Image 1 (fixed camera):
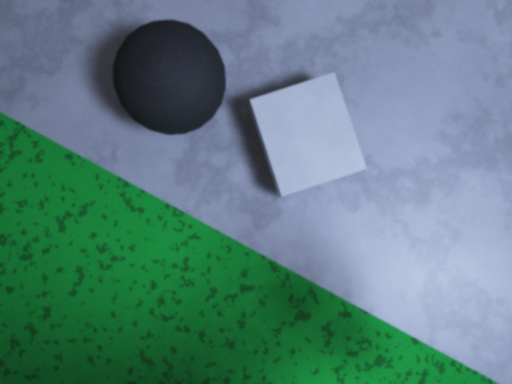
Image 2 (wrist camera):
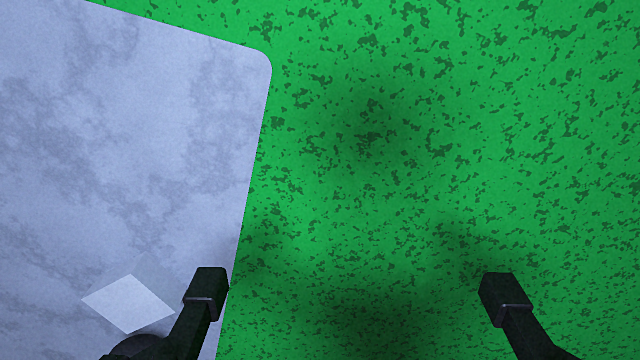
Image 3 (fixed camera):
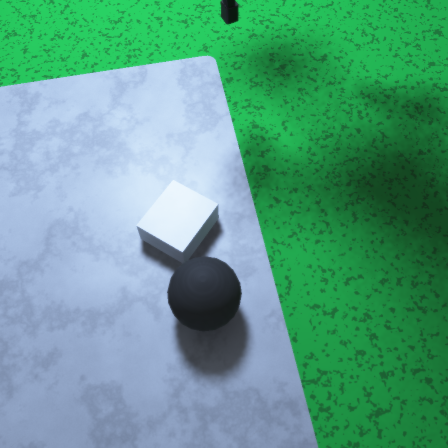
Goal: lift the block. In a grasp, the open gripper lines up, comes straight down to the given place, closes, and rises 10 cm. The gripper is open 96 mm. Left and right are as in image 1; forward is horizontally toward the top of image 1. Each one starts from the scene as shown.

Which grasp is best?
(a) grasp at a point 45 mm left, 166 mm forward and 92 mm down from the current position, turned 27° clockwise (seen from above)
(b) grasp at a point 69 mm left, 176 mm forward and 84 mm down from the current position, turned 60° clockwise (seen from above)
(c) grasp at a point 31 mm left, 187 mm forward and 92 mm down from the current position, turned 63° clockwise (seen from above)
(b)
